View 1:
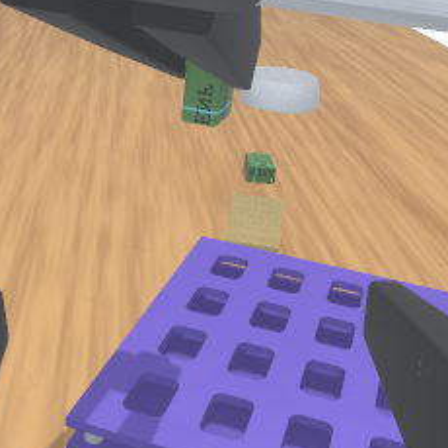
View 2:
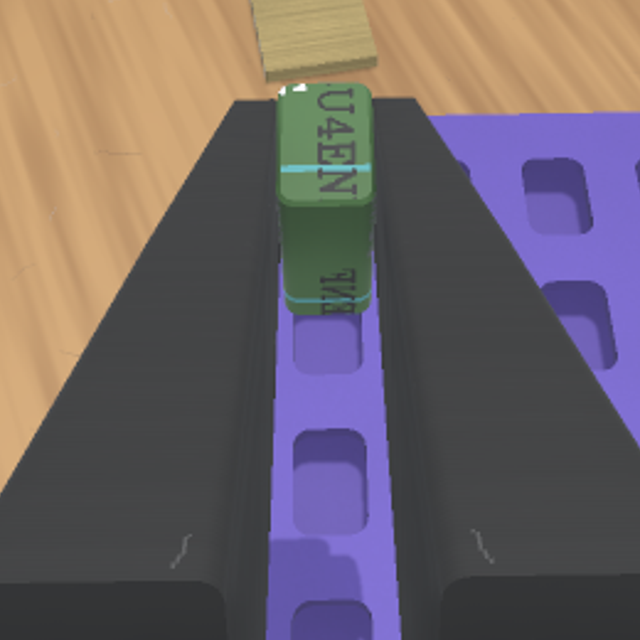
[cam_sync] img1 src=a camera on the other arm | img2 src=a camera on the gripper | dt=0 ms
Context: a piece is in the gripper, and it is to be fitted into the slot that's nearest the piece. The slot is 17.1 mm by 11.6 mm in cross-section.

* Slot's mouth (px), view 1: (183, 342)
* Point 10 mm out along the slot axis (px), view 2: (329, 455)
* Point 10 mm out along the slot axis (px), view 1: (186, 314)
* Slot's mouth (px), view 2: (330, 480)
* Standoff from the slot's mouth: 67.1 mm
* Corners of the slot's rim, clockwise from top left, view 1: (174, 323), (209, 332), (192, 363), (154, 352)
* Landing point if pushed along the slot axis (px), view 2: (330, 487)
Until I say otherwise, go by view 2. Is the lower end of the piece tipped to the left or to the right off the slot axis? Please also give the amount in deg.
0 degrees
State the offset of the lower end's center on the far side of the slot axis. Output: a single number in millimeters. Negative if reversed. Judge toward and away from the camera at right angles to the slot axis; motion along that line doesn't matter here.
-1.1
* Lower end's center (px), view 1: (206, 117)
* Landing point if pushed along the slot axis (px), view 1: (182, 344)
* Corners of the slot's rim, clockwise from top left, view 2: (292, 429), (365, 428), (369, 534), (292, 535)
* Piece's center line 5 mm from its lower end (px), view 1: (208, 96)
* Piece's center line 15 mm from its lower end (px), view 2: (325, 174)
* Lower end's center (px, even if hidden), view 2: (327, 256)
